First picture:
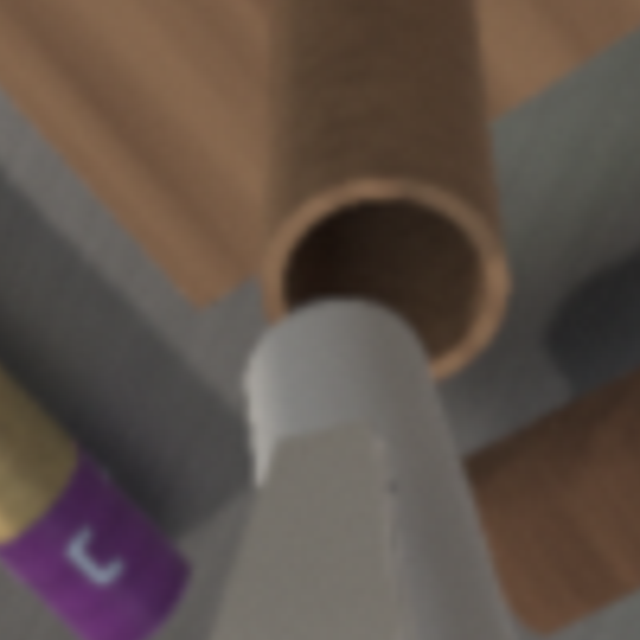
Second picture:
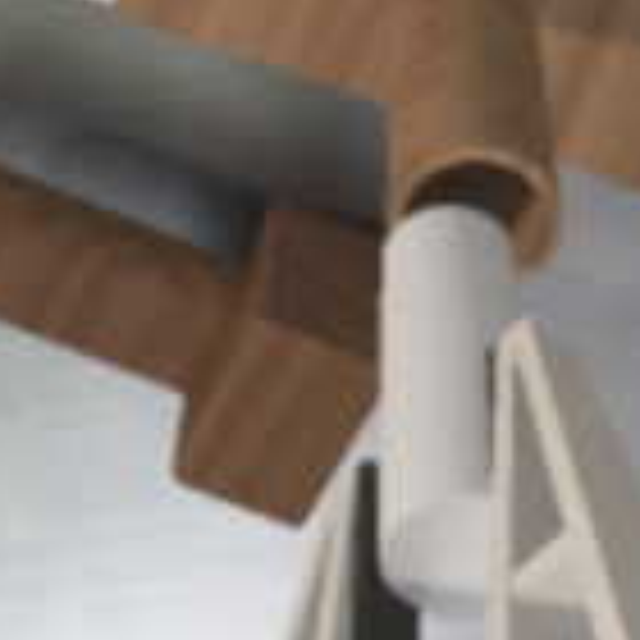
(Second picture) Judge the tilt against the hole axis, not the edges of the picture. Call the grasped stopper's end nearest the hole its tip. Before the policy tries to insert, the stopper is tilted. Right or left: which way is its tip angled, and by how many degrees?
Left, 2 degrees
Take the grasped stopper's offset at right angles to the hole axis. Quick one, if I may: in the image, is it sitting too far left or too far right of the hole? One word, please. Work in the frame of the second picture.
left
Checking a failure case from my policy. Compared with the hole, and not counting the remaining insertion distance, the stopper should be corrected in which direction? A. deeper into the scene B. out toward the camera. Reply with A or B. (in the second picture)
A
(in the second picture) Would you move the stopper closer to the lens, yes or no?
No
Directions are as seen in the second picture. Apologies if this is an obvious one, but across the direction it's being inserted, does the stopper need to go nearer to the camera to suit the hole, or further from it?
further
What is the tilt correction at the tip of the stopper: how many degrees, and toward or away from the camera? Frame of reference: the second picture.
7° away from the camera
